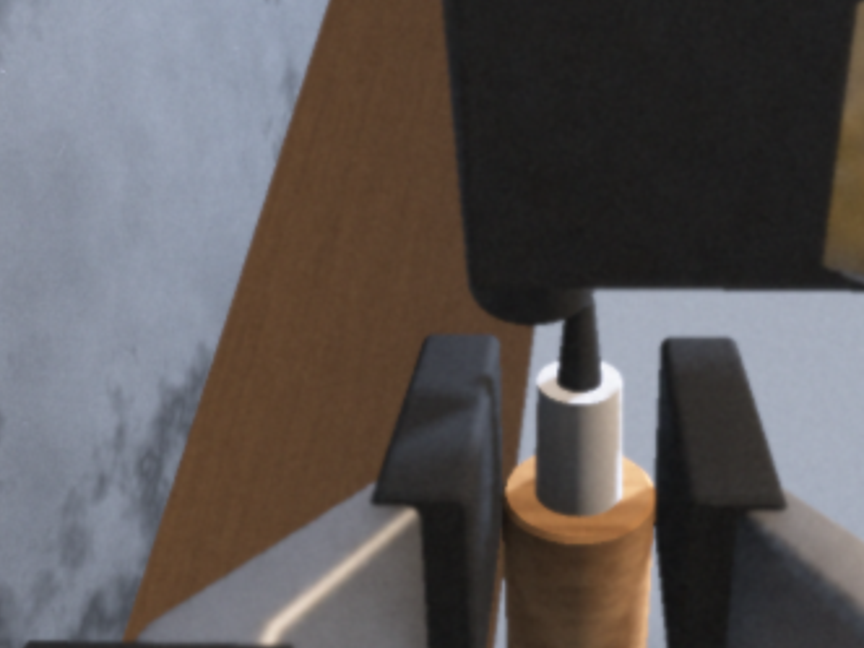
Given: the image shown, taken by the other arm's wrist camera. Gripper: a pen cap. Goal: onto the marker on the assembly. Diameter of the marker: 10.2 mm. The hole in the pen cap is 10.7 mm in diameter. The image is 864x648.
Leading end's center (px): (532, 278)
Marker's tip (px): (580, 300)
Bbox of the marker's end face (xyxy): [565, 293, 594, 307]
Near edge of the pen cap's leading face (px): (531, 328)
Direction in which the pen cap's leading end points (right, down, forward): [-0.01, 0.63, 0.78]
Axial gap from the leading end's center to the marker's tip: 0.24 cm
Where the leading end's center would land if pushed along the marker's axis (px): (532, 298)

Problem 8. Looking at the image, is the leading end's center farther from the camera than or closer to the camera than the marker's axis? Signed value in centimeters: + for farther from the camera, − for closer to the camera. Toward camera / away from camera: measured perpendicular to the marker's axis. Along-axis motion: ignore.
0.03

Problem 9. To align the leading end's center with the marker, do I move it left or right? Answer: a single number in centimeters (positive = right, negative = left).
0.50

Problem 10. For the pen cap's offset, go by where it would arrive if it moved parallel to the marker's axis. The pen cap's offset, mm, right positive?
-5.0 mm

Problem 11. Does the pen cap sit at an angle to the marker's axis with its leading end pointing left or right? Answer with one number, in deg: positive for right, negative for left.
0

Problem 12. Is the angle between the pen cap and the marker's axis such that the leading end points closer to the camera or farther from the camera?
Farther

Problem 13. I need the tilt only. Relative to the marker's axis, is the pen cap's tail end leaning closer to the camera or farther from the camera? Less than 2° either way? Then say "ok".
Closer
